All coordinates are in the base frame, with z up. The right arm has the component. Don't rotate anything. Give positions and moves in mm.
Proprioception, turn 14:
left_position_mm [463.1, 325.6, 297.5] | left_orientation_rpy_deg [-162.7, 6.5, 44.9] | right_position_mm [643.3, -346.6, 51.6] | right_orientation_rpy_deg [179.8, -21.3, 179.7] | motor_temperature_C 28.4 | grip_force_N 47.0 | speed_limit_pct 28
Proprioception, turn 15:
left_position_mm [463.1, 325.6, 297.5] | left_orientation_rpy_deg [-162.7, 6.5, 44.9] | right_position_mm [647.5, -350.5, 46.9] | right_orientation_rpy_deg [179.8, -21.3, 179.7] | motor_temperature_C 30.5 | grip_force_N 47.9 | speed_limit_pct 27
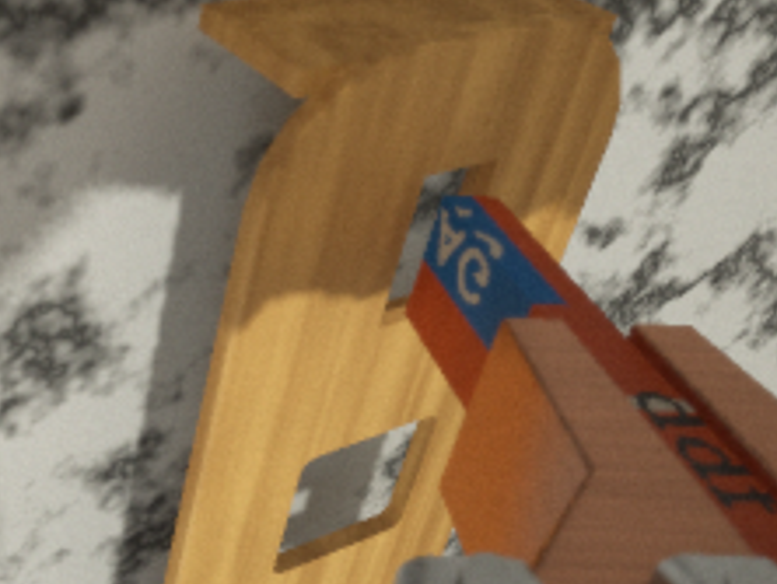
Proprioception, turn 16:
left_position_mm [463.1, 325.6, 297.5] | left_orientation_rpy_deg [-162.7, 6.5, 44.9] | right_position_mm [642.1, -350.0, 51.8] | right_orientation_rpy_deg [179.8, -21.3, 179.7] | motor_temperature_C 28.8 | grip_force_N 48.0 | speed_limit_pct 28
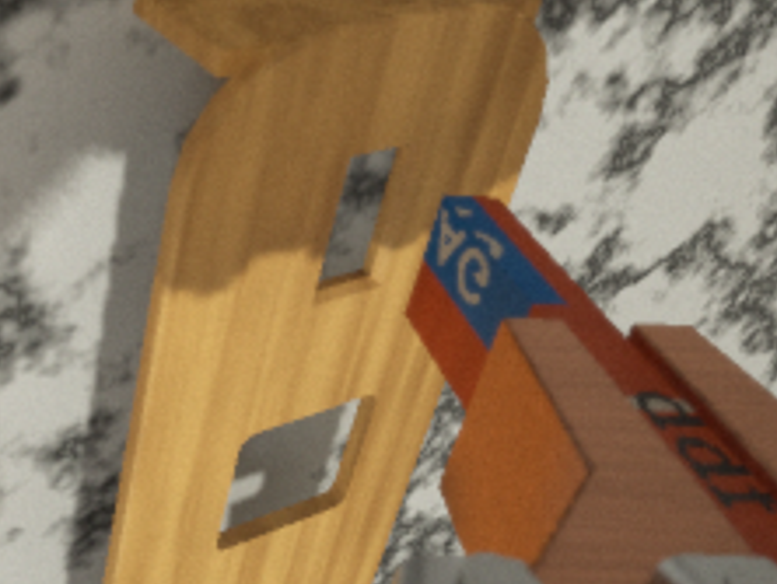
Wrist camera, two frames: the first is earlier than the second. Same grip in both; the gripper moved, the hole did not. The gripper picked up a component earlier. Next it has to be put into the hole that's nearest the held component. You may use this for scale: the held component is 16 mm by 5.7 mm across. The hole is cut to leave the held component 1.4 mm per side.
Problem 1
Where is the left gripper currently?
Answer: [463.1, 325.6, 297.5]

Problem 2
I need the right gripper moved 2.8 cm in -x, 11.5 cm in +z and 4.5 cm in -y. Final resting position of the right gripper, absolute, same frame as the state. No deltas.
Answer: [614.1, -395.0, 166.8]

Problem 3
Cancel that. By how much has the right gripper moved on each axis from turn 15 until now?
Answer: [-5.4, 0.5, 4.9]
